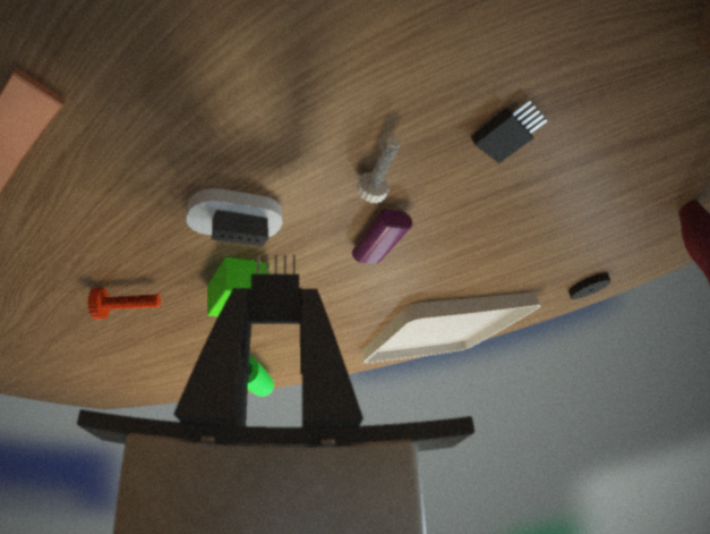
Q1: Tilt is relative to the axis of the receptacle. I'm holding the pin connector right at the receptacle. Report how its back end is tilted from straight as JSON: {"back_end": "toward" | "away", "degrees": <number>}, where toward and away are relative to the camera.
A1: {"back_end": "away", "degrees": 8}
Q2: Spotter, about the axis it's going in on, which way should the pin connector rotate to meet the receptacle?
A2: Clockwise
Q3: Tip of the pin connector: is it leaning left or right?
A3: Right.
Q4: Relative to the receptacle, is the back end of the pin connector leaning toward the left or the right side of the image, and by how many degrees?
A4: Toward the left side, 5 degrees
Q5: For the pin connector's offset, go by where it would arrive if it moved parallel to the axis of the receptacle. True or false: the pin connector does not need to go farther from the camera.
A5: True
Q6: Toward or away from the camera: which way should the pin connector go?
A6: Toward the camera
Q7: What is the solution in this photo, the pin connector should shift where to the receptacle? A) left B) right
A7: A
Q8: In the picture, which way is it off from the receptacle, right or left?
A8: right
